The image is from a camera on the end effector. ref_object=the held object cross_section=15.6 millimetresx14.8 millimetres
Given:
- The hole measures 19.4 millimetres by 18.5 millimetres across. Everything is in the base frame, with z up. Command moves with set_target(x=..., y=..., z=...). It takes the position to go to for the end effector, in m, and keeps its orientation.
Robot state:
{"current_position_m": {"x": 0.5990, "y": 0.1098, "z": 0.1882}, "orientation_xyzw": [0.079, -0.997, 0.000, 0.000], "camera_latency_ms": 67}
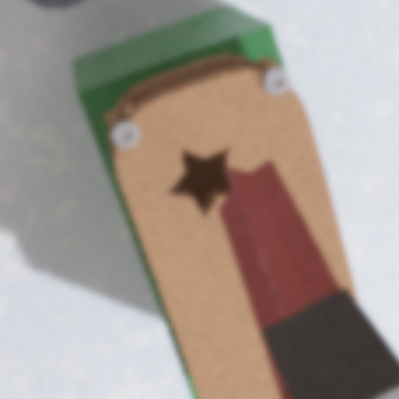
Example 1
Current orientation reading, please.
[0.079, -0.997, 0.000, 0.000]
